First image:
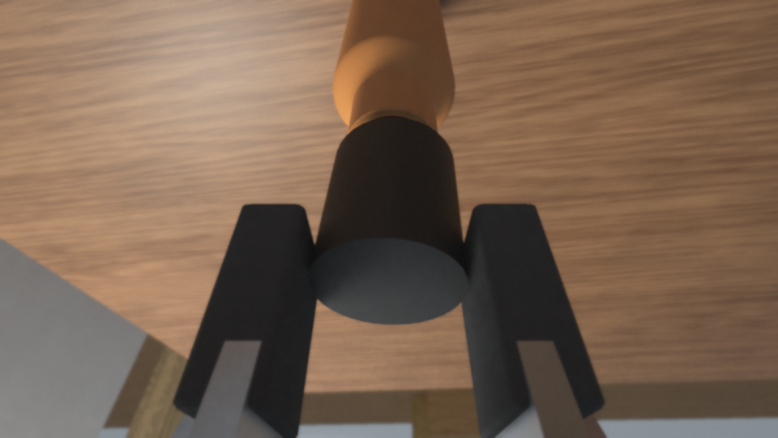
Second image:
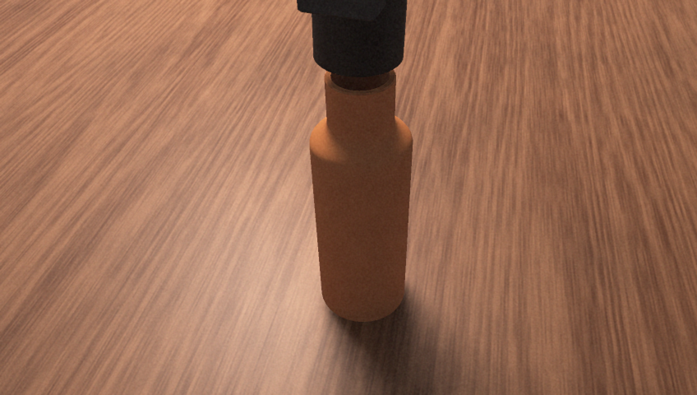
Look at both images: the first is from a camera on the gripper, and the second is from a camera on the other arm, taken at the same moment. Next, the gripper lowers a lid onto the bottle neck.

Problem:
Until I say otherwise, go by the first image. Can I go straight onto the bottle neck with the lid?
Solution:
Yes. It's lined up and straight, so guide it straight on.
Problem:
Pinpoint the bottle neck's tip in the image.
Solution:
(392, 148)
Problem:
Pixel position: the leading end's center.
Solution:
(394, 168)
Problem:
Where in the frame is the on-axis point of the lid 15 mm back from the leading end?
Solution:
(391, 224)
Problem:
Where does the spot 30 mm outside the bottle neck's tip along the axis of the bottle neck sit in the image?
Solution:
(389, 267)
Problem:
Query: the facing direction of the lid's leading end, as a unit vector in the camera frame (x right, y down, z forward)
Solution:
[0.05, -0.74, 0.67]
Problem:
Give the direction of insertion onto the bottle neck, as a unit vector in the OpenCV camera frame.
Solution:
[0.02, -0.75, 0.66]
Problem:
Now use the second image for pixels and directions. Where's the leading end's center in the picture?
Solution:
(358, 55)
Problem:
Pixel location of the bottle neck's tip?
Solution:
(360, 75)
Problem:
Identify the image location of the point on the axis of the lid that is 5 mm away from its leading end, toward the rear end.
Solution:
(358, 37)
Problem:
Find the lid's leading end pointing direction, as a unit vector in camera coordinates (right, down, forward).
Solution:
[0.00, 0.76, 0.65]
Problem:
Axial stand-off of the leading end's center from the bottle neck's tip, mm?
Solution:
6 mm
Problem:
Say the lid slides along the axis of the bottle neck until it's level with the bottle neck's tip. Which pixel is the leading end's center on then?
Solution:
(358, 75)
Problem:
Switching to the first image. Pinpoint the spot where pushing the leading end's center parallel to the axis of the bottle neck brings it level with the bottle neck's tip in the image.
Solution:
(394, 149)
